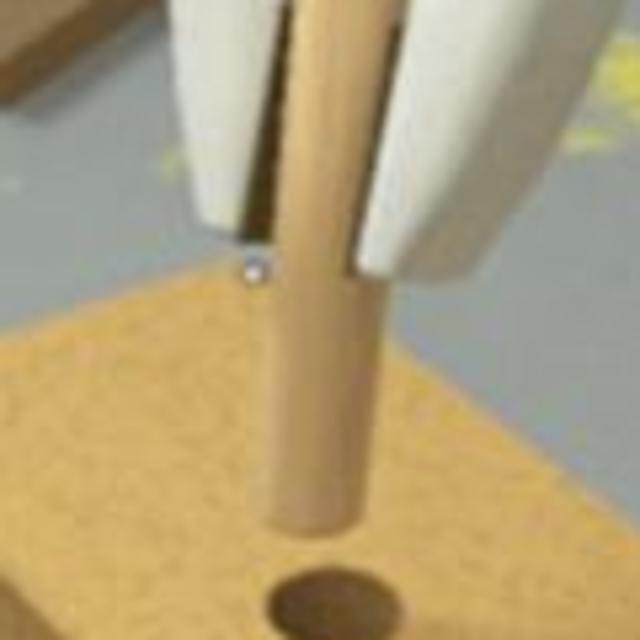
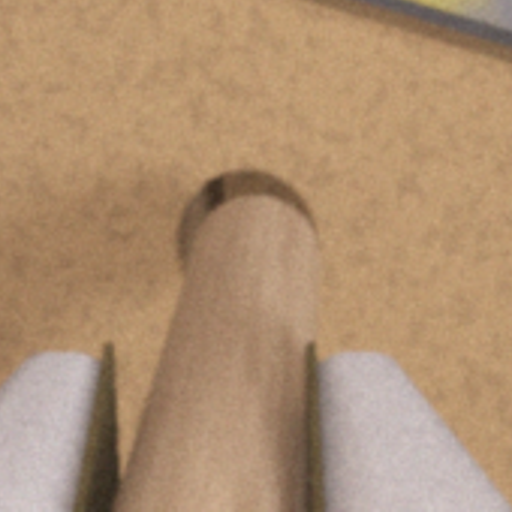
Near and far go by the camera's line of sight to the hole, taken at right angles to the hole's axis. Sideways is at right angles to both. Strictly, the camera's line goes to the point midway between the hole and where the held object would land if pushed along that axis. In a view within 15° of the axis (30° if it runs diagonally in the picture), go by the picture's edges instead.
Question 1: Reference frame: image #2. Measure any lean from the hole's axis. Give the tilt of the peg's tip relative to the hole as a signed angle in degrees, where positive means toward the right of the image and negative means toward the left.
-7°
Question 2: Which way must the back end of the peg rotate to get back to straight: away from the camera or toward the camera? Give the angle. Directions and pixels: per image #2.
Toward the camera, 8°
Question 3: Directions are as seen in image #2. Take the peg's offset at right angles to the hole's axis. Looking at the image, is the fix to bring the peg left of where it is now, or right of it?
The fix is to bring it left.
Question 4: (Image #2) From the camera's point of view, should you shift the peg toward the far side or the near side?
The far side
